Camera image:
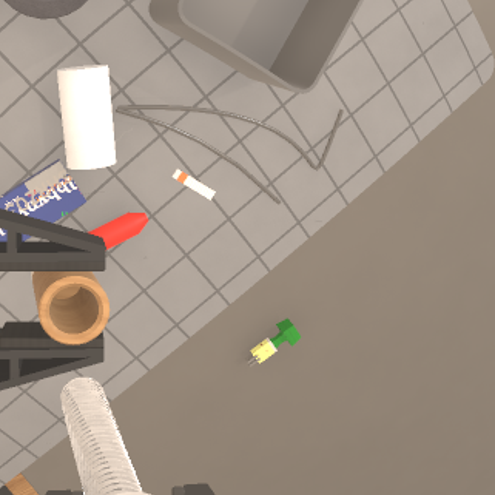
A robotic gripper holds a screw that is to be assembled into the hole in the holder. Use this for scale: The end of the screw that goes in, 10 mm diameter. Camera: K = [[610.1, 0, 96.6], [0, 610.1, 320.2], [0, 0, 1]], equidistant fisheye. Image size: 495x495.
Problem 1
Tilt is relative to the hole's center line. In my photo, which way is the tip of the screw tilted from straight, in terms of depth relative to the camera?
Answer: Toward the camera
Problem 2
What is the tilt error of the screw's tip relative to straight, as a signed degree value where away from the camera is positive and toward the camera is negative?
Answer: -4°
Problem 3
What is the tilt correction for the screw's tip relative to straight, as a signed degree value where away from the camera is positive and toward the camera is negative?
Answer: +4°
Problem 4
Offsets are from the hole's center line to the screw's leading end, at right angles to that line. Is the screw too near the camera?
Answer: No
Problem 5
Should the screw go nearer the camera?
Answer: Yes
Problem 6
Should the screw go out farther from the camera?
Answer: No
